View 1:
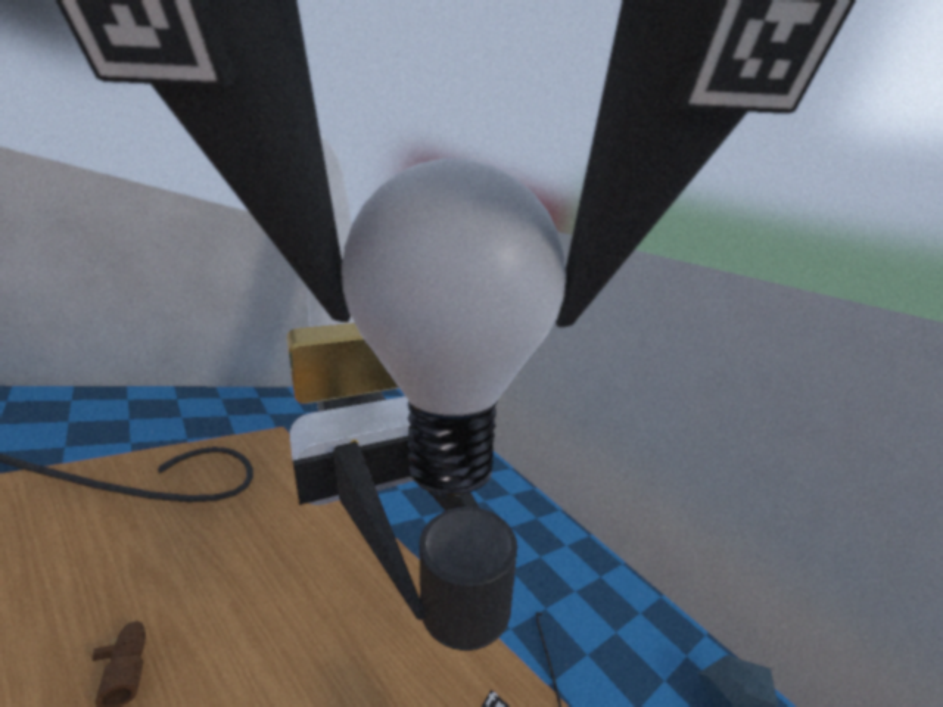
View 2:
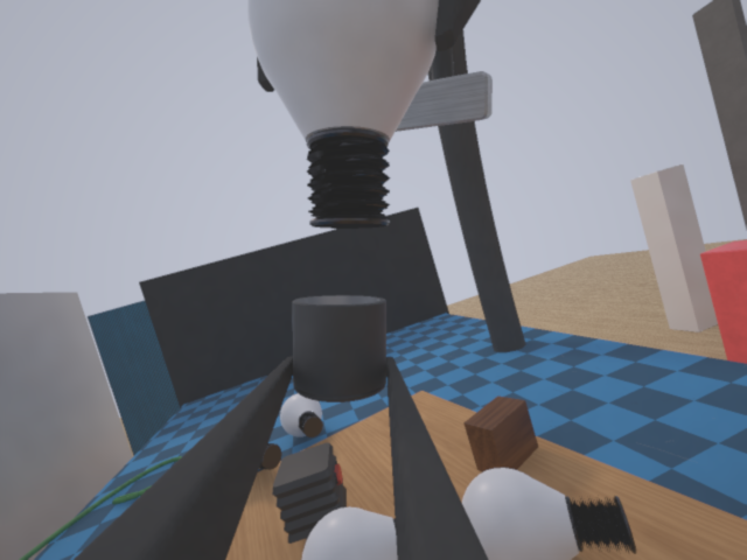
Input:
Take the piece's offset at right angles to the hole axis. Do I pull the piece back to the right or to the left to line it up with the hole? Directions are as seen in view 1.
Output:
right
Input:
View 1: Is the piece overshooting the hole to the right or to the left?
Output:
left
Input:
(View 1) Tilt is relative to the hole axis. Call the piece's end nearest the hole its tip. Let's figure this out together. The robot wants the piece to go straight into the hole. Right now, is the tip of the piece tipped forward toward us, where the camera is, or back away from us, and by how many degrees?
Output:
Forward toward us, 2.3 degrees.
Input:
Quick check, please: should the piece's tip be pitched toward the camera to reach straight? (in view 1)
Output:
No
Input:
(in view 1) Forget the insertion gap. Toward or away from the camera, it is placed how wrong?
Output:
Too far away from the camera
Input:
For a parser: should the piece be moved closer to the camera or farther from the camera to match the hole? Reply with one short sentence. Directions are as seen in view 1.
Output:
It should be moved closer to the camera.
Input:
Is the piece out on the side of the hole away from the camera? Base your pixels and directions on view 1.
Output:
Yes
